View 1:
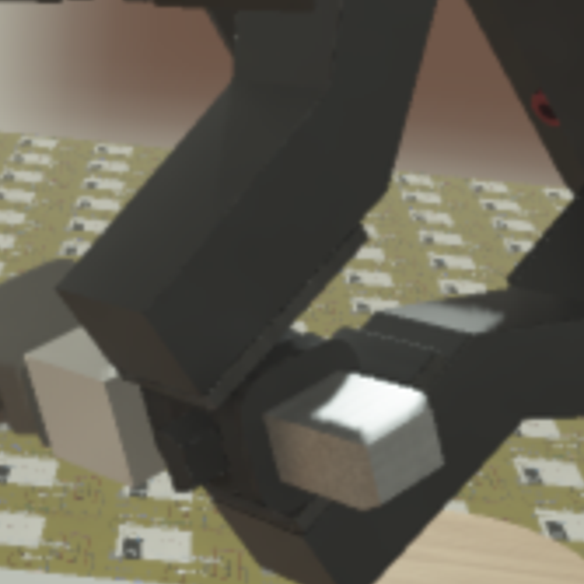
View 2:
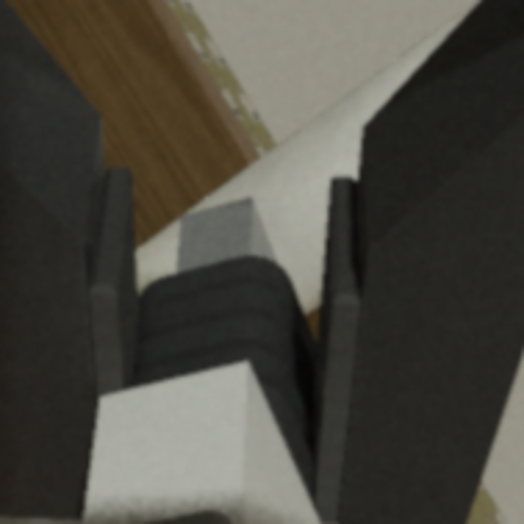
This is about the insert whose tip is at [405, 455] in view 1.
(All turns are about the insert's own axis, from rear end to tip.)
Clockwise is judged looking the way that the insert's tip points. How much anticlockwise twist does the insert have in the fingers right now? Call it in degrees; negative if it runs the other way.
20
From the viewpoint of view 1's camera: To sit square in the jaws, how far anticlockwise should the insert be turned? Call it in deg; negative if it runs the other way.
20
